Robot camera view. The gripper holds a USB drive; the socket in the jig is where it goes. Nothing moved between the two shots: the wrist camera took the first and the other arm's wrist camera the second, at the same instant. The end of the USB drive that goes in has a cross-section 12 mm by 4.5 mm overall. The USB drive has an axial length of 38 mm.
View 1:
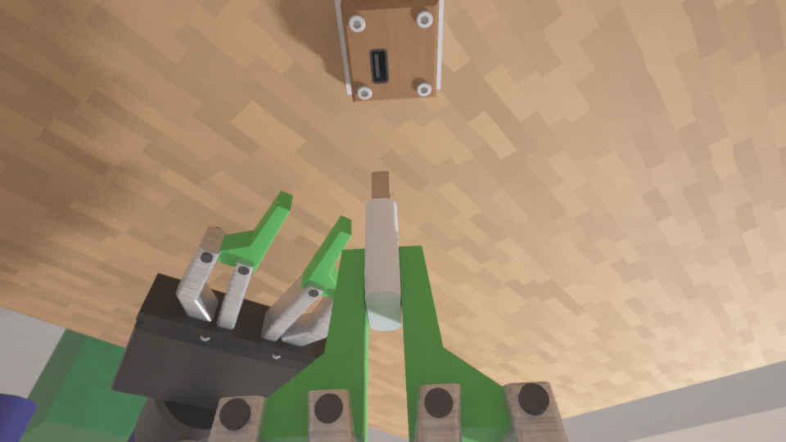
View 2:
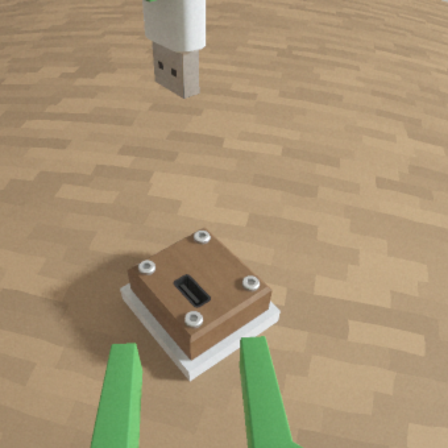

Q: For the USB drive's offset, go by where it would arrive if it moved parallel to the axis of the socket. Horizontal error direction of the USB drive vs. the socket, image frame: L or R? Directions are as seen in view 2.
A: L

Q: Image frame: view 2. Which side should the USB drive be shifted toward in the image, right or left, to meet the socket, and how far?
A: Right, 1.6 mm

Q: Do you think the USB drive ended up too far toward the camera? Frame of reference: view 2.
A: No

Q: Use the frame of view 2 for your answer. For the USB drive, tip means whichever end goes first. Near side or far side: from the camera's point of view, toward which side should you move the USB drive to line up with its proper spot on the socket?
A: Near side

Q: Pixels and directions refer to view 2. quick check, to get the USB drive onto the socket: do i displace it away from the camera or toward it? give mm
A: toward the camera, 2.7 mm
